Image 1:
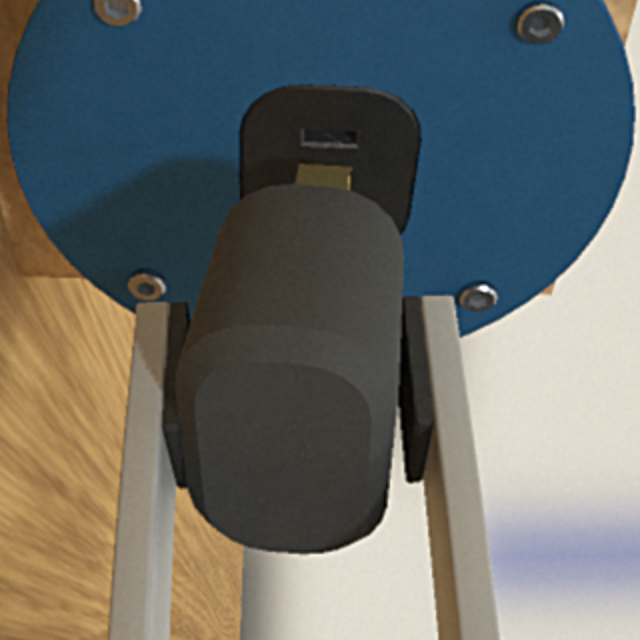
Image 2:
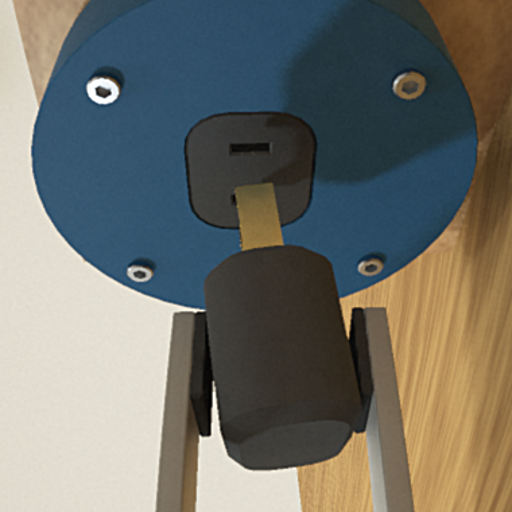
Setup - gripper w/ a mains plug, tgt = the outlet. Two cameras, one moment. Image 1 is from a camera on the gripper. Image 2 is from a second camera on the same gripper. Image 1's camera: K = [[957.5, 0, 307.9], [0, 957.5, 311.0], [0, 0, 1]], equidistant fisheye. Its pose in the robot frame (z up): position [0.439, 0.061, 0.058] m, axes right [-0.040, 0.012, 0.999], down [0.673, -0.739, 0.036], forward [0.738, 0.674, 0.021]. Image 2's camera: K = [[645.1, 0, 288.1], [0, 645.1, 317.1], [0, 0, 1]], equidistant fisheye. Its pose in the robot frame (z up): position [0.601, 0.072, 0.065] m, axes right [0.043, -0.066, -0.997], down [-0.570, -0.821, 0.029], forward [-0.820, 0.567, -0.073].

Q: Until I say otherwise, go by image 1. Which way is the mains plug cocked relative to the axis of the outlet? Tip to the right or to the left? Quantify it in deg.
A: Right, 5°

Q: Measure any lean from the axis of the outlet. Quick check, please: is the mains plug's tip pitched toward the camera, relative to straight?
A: No

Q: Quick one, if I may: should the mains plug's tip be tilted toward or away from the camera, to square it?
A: Toward

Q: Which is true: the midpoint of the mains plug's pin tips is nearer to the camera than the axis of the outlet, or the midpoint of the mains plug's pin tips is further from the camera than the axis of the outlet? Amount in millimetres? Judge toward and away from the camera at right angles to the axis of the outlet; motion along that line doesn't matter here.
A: Nearer, 0.6 mm

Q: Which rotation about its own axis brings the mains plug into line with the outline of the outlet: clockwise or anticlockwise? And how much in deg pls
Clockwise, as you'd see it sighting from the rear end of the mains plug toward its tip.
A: Clockwise, 3°

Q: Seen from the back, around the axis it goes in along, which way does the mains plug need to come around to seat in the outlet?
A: Clockwise
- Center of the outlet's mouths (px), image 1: [327, 176]
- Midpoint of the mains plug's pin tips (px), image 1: [324, 212]
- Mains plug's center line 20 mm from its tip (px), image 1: [308, 310]
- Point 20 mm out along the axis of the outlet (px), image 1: [328, 283]
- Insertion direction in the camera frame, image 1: [0.01, -0.74, 0.67]
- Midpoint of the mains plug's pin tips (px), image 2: [254, 207]
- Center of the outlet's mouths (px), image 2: [250, 175]
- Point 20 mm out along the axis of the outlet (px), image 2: [254, 258]
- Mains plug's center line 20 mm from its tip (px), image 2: [270, 308]
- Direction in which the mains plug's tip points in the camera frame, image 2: [-0.15, -0.89, 0.43]
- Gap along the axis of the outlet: 7.9 mm
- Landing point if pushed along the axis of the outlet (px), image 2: [253, 177]
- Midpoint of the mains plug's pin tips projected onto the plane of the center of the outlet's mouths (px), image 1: [324, 172]
